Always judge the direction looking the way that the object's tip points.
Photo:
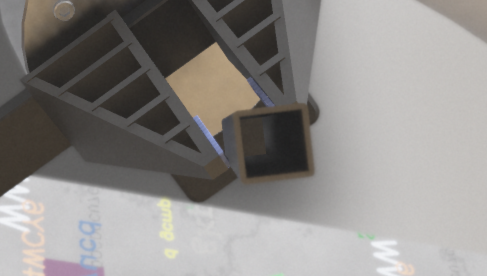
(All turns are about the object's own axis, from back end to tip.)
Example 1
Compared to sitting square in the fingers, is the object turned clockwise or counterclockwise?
Counterclockwise

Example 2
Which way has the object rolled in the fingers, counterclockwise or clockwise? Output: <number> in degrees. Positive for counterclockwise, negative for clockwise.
29
